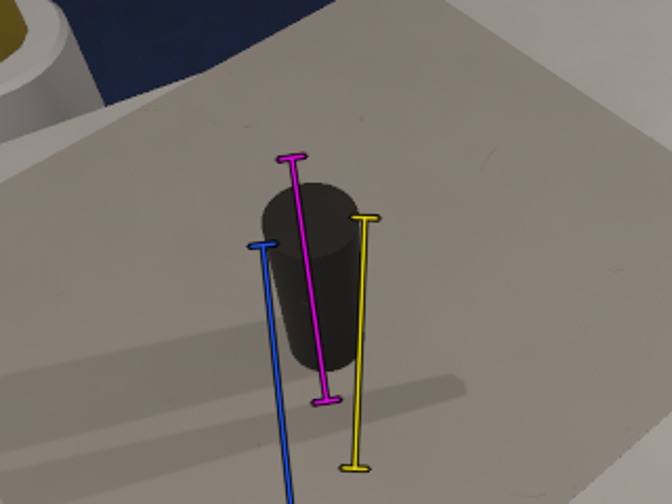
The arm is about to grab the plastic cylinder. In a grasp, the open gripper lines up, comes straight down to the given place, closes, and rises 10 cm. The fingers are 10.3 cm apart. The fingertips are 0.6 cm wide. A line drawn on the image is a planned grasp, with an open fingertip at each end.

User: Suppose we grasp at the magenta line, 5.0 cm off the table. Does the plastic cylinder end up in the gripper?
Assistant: Yes.
